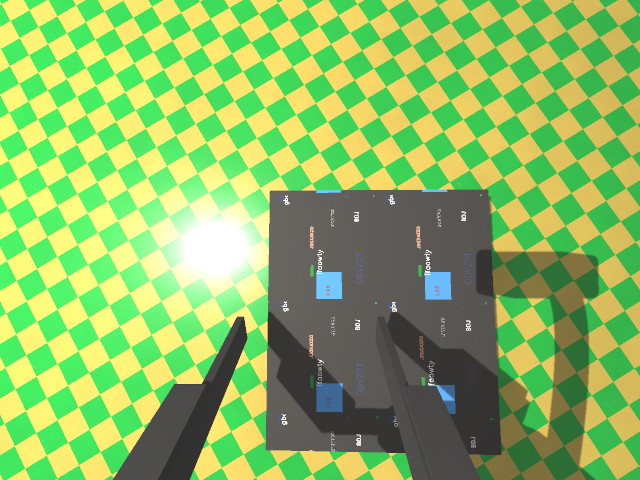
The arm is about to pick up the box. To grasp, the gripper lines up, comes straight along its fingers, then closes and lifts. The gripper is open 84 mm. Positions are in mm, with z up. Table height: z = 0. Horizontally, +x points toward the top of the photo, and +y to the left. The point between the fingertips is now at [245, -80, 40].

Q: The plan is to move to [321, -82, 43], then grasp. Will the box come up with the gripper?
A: No
